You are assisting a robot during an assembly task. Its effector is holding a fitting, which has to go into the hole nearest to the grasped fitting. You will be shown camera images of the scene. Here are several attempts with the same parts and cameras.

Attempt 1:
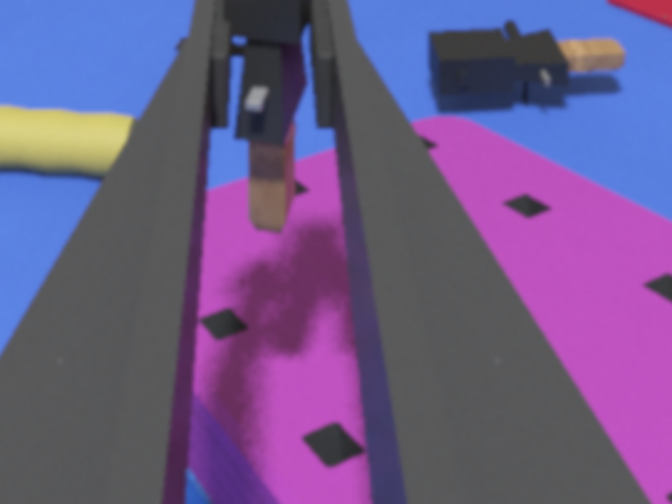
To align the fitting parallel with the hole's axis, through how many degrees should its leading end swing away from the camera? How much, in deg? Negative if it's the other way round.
-7
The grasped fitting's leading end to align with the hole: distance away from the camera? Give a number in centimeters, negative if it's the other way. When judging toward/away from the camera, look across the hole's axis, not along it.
-0.13
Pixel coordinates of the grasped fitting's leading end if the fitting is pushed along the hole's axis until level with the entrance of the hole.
[300, 442]
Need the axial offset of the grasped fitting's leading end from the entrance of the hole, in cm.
3.01 cm

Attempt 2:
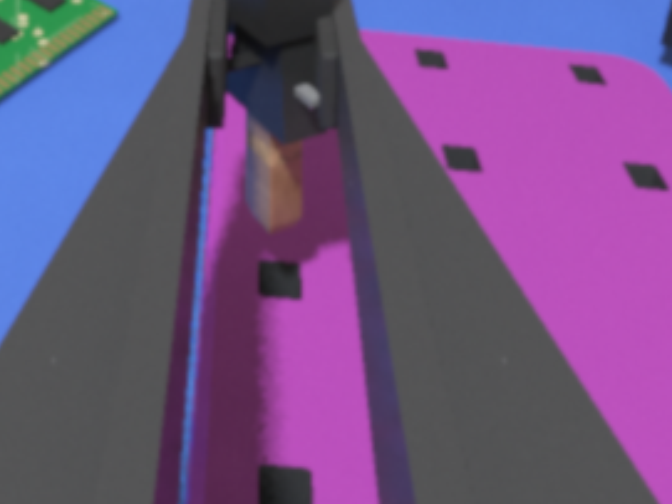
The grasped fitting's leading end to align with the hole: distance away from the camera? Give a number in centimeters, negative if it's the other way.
0.03
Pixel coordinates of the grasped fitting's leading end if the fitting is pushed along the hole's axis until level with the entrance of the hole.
[266, 278]
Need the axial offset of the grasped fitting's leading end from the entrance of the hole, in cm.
0.84 cm

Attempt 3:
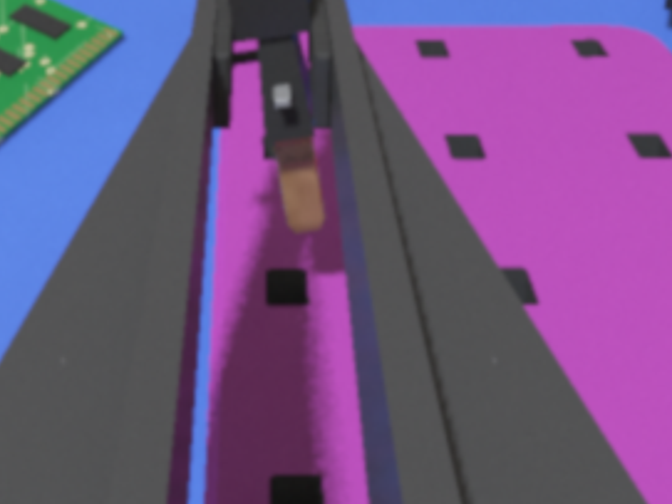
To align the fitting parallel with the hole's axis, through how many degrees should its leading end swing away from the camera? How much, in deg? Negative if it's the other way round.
2
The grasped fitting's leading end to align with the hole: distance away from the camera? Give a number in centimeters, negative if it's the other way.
0.20
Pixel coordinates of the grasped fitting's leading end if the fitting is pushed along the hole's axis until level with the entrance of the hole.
[306, 297]
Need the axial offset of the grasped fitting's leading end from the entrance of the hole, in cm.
1.11 cm

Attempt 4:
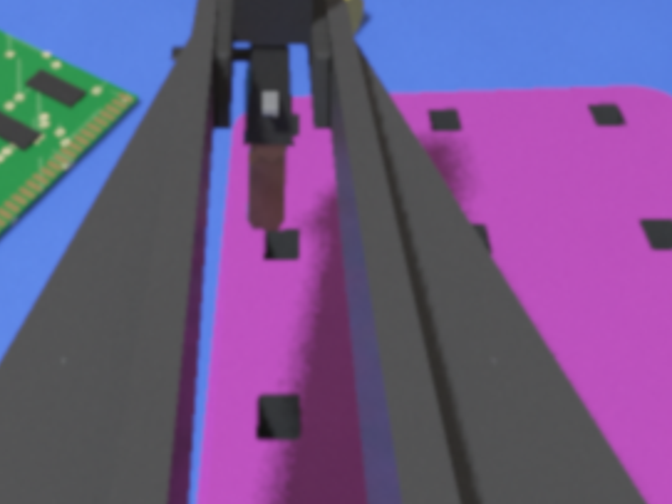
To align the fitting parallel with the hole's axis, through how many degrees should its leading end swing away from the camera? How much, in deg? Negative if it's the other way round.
0
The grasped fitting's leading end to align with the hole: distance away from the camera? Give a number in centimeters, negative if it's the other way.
-0.61
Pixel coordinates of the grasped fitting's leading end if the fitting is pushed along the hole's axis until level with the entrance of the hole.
[274, 381]
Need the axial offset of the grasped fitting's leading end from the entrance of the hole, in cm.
2.48 cm

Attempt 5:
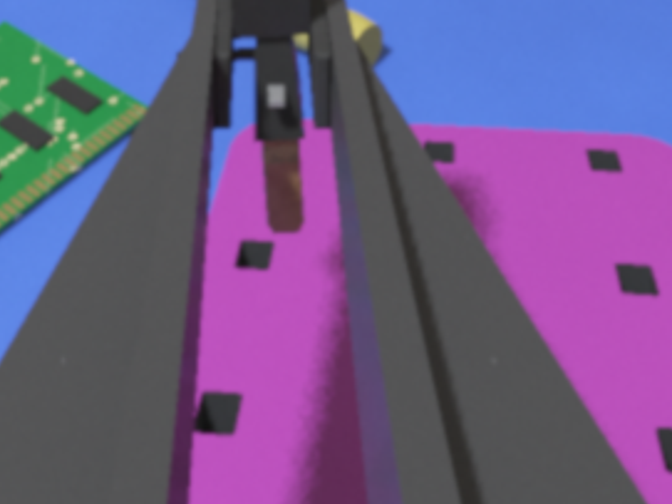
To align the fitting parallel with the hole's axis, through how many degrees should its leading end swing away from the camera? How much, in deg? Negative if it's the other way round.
1
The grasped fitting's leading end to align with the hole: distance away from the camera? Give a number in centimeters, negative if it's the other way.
0.02
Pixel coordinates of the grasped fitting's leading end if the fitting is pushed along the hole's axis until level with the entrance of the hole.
[289, 411]
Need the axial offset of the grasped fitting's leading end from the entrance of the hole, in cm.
2.75 cm

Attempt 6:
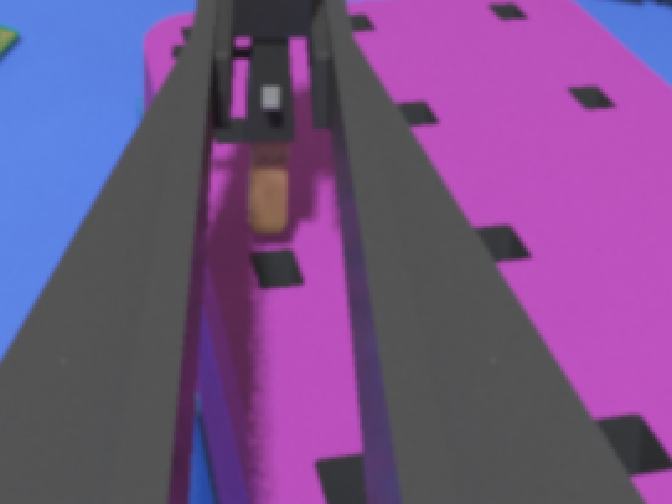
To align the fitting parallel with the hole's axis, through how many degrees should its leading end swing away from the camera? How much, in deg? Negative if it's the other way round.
1
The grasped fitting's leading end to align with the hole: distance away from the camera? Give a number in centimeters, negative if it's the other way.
-0.53
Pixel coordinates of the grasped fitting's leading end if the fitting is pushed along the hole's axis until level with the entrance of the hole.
[267, 243]
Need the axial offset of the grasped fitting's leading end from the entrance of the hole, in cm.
0.31 cm

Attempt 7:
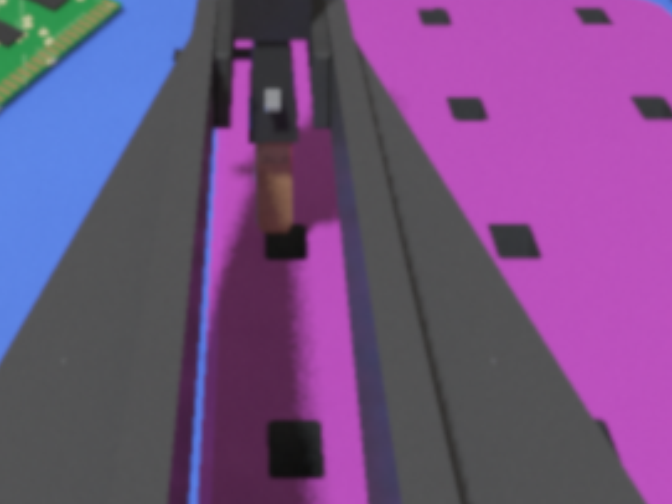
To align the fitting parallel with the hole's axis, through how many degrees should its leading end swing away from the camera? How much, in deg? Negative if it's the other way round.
0
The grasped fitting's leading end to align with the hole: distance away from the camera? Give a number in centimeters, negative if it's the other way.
0.02
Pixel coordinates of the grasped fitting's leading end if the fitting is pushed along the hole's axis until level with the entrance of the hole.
[274, 242]
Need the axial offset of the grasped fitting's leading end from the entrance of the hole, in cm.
0.31 cm

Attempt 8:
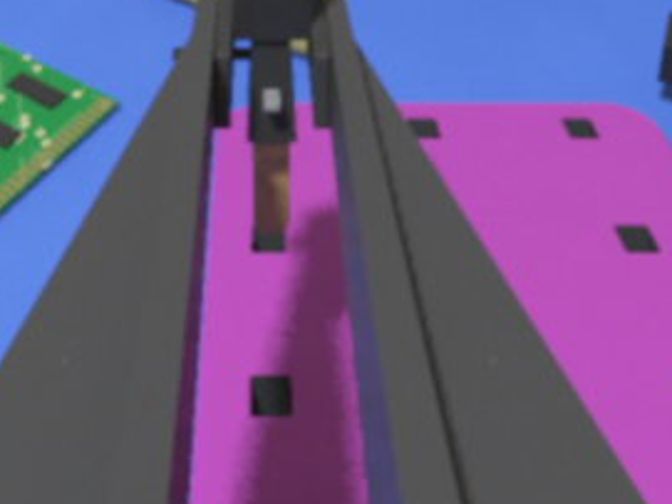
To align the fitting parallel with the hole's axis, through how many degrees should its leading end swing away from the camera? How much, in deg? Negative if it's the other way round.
0
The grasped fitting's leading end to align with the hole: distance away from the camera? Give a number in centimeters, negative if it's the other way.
0.00
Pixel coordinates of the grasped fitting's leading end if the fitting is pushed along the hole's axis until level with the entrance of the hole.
[270, 395]
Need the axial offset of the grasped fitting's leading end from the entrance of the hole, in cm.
2.56 cm
